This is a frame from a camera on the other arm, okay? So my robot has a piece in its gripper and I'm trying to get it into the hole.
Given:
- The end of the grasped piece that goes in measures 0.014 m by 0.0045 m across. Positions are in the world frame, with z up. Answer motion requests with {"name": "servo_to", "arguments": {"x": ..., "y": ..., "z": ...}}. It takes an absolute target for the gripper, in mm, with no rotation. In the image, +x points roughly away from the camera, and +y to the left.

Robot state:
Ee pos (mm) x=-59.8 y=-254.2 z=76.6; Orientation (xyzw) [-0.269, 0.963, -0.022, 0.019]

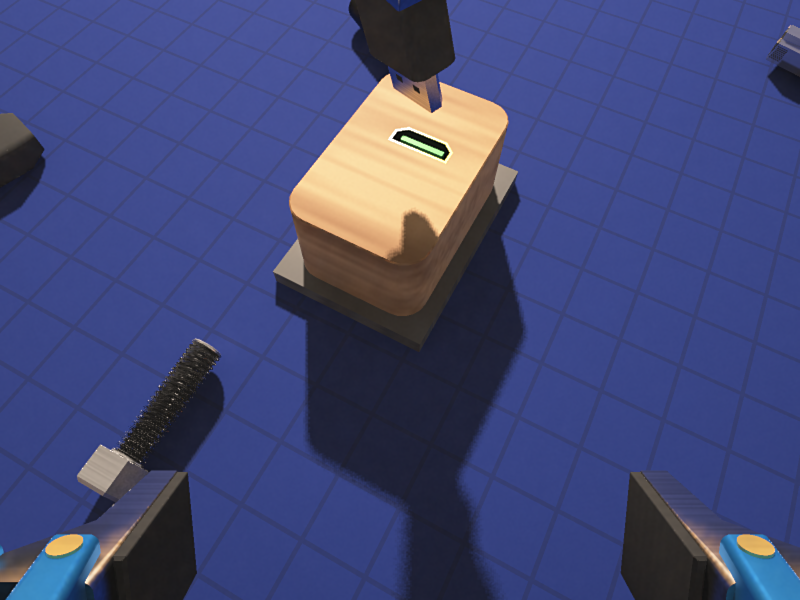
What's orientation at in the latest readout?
[-0.269, 0.963, -0.022, 0.019]
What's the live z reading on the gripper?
76.6 mm
